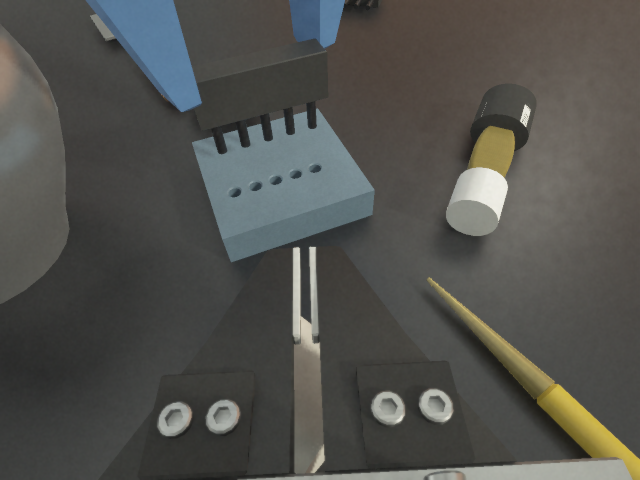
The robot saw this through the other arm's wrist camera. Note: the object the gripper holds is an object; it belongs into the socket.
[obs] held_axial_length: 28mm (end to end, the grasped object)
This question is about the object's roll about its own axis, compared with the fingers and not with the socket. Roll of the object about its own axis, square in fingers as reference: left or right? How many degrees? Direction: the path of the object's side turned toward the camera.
Left, 18.1°
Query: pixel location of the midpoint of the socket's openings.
(275, 179)
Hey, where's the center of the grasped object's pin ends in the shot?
(268, 138)
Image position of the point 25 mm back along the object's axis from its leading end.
(256, 68)
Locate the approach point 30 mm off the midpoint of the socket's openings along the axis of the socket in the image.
(263, 110)
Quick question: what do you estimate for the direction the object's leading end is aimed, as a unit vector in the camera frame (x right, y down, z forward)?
[0.04, 0.61, 0.79]
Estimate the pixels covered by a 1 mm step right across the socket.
2.6
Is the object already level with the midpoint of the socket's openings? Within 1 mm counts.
No
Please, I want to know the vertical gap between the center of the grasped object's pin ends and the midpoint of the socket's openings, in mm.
19.1 mm
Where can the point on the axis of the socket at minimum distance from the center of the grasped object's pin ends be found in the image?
(268, 138)
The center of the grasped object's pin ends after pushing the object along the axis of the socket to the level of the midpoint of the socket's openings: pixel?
(275, 179)
